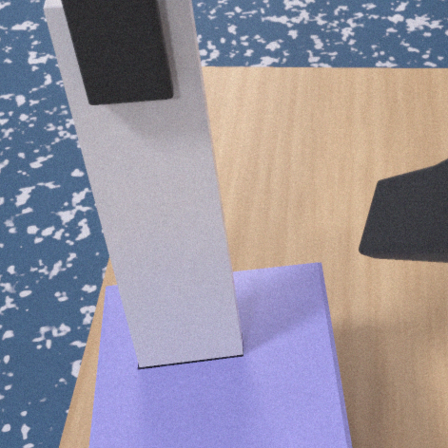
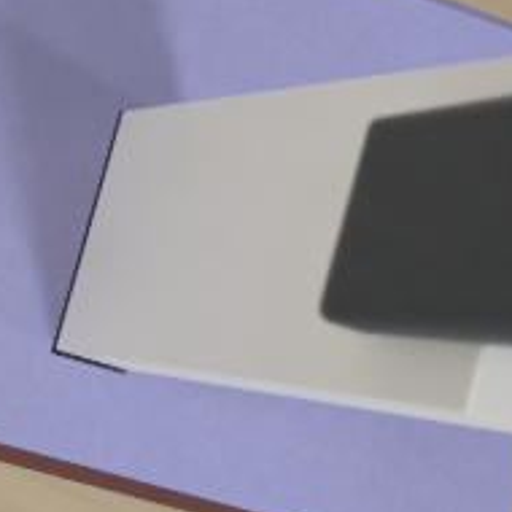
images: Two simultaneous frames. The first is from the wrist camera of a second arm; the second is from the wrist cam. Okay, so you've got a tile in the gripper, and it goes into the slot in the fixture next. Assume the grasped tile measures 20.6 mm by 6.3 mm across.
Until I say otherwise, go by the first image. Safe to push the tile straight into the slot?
Yes. It's lined up and straight, so slide it straight in.
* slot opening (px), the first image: x=191, y=350
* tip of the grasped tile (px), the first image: x=191, y=350
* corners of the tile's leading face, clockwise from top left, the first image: x=140, y=345, x=242, y=332, x=243, y=355, x=139, y=368
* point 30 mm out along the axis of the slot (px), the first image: x=167, y=239
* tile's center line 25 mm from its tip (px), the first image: x=173, y=259
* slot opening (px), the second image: x=122, y=242
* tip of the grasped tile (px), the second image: x=123, y=240
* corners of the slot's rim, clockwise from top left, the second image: x=119, y=110, x=193, y=134, x=125, y=374, x=50, y=353
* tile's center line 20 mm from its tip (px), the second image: x=205, y=241
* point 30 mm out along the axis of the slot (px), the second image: x=249, y=245
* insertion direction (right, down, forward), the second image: [-0.38, 0.00, 0.92]
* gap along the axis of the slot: 0 mm
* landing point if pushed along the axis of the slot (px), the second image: x=123, y=240
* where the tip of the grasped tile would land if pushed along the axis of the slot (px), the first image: x=192, y=350
